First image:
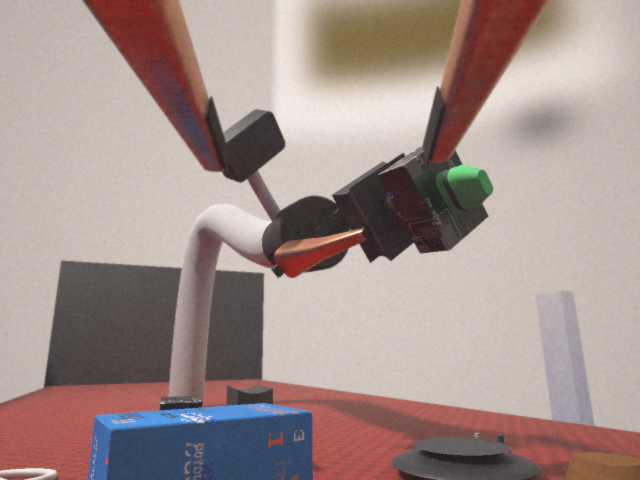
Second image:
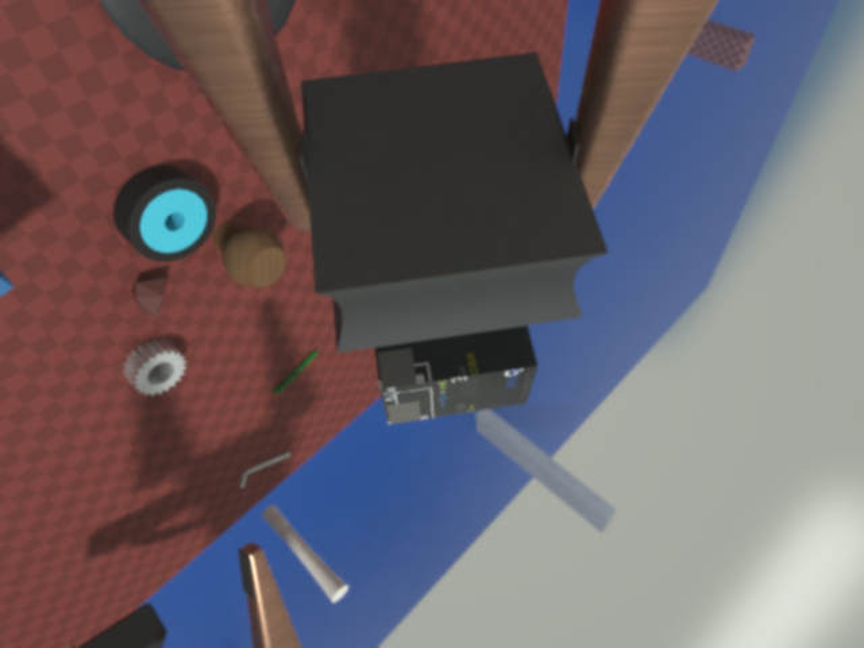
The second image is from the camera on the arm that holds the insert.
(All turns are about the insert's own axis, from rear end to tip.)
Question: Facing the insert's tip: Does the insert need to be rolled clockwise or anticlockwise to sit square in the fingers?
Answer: Anticlockwise

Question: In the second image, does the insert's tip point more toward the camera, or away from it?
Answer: Away

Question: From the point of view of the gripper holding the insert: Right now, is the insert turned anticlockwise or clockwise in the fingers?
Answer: Anticlockwise
